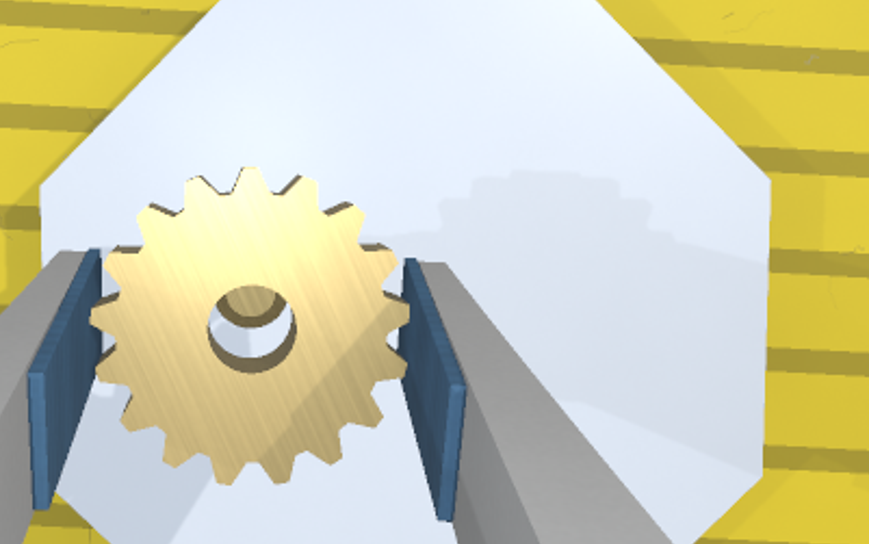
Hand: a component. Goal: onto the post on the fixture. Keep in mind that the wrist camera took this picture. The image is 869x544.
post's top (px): [250, 292]
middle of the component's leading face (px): [249, 316]
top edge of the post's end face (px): [250, 267]
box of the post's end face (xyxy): [225, 267, 275, 316]
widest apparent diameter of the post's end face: 50 px
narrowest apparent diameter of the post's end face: 49 px
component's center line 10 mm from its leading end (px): [252, 329]
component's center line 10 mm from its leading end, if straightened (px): [249, 328]
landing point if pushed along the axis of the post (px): [250, 309]

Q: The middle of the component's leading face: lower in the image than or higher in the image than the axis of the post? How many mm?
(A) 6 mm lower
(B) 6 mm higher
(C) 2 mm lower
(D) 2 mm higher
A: C

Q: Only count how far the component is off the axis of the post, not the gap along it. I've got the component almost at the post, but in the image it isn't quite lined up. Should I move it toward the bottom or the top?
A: top

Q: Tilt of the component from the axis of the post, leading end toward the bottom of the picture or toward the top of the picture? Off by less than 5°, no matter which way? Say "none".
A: none

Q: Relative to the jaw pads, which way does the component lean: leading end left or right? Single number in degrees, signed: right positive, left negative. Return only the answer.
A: -2
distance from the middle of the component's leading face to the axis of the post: 2 mm
